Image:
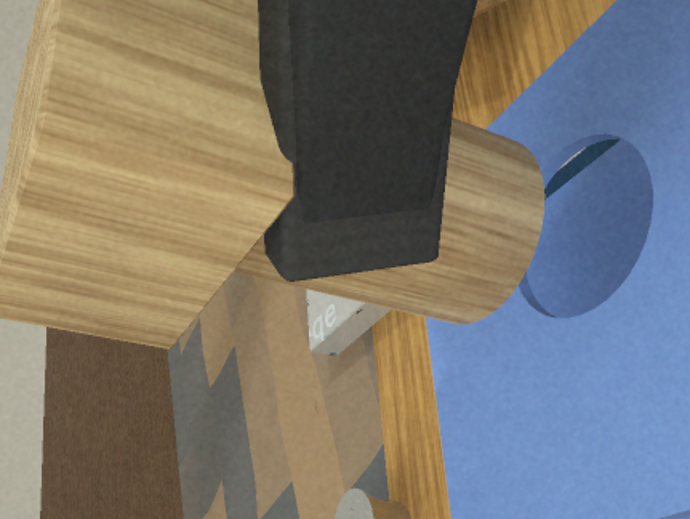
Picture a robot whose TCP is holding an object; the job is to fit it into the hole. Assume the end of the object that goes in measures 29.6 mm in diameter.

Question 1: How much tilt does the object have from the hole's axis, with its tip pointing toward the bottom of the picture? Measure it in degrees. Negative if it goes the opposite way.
1

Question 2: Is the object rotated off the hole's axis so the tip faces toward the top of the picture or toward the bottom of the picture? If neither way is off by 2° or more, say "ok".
ok

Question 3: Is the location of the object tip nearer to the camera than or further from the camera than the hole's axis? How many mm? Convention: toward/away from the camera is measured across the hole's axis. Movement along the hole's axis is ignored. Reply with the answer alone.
further, 1 mm

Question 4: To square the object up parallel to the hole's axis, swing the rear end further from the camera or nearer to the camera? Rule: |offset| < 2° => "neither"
neither
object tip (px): (477, 232)
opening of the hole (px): (575, 227)
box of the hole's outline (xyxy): [513, 134, 652, 318]
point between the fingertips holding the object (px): (302, 202)
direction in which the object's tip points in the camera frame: [0.89, 0.17, 0.43]

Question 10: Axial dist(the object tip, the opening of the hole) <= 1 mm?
no
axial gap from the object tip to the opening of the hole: 18 mm
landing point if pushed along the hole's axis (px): (562, 255)
